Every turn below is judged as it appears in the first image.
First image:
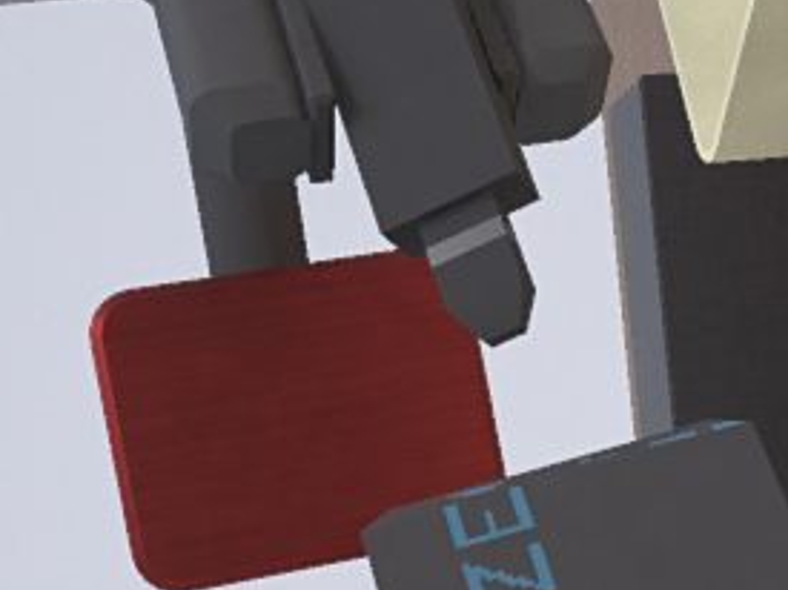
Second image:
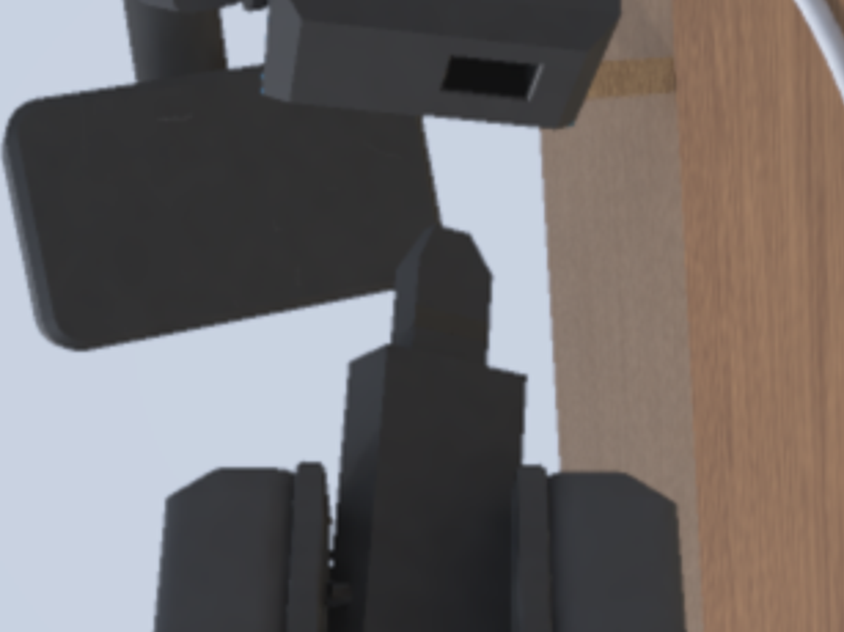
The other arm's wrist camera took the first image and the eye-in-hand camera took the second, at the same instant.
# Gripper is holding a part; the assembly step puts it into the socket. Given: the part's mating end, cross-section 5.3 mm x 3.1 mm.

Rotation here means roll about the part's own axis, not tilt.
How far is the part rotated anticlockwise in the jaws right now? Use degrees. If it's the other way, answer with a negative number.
29
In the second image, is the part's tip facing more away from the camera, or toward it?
away
